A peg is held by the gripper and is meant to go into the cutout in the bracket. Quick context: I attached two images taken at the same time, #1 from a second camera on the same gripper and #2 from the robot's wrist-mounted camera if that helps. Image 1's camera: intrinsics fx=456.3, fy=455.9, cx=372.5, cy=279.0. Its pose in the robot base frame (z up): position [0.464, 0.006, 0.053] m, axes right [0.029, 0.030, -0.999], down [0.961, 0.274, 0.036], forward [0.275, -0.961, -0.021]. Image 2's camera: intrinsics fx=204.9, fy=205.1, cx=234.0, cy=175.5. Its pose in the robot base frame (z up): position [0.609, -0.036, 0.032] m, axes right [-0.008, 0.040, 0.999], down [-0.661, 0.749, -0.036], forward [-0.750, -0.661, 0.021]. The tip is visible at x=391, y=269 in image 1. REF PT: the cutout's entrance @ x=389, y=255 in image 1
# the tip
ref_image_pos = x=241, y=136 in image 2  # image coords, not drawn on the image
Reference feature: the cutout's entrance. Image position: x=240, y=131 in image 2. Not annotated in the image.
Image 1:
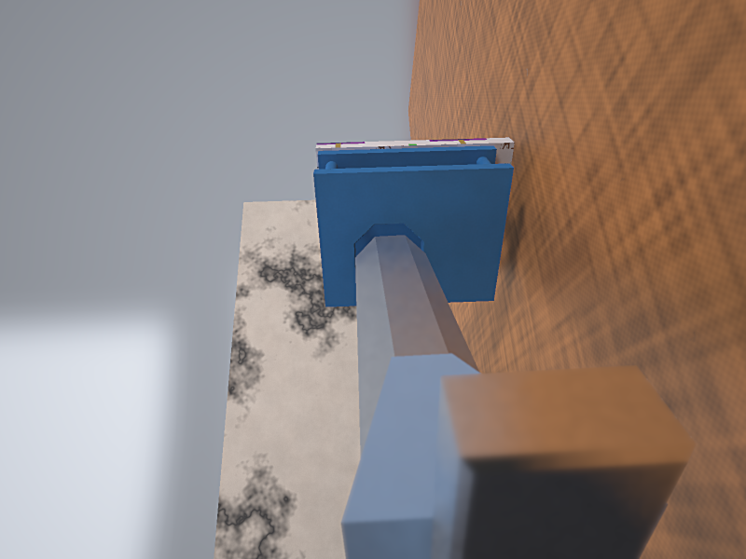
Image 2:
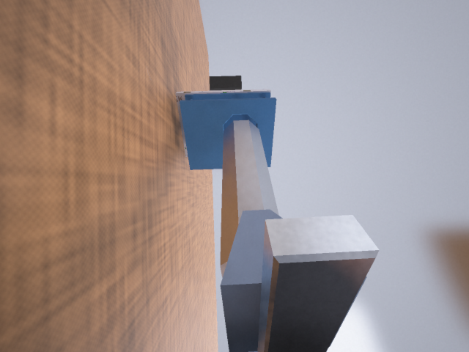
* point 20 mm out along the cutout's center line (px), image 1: x=392, y=281
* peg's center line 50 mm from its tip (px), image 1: x=405, y=332
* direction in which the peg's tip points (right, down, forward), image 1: [-0.04, -0.38, 0.92]
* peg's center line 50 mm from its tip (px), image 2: x=245, y=179
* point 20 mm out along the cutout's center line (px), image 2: x=241, y=140
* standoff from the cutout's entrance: 11 mm
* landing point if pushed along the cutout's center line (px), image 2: x=240, y=131
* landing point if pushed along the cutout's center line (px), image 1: x=389, y=255
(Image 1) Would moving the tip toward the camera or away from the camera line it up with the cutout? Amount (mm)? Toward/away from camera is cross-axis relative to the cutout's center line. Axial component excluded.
0 mm
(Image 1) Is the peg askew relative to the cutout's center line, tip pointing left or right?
left
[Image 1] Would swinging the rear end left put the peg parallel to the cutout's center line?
yes
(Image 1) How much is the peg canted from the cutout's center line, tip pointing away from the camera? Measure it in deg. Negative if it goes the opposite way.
9
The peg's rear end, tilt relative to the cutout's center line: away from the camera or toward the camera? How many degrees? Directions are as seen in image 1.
toward, 9°
